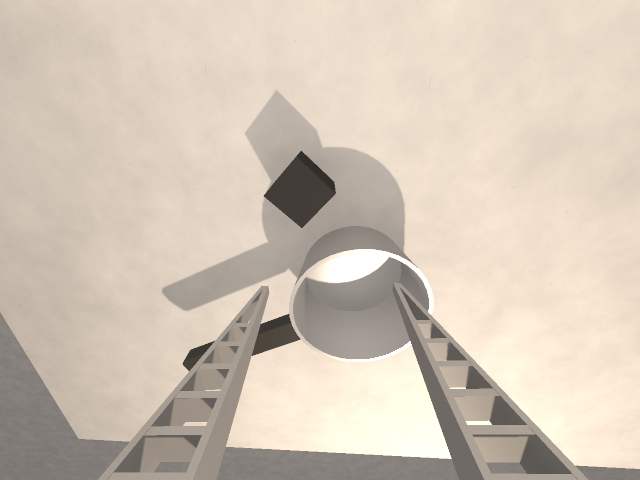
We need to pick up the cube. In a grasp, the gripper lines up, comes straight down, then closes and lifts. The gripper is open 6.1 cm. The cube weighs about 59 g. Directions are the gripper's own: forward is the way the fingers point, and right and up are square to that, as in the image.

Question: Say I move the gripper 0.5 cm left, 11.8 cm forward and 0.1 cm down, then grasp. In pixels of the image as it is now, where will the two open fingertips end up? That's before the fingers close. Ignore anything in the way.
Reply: (289, 212) and (356, 210)

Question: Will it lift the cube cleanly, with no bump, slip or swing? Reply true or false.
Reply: false

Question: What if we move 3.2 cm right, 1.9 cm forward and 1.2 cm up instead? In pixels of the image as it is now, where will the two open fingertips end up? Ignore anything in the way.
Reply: (331, 247) and (446, 244)

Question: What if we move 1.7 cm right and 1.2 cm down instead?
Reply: (305, 308) and (425, 306)

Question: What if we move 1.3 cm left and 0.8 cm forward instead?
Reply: (246, 280) and (363, 278)

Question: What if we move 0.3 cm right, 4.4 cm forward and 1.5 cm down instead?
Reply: (289, 268) and (379, 266)

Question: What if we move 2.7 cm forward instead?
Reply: (277, 261) and (381, 259)

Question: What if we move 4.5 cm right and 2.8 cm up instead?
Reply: (360, 234) and (501, 230)

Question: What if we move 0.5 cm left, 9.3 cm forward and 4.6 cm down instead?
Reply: (290, 269) and (357, 267)

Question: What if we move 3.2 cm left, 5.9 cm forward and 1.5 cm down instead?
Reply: (244, 258) and (327, 256)
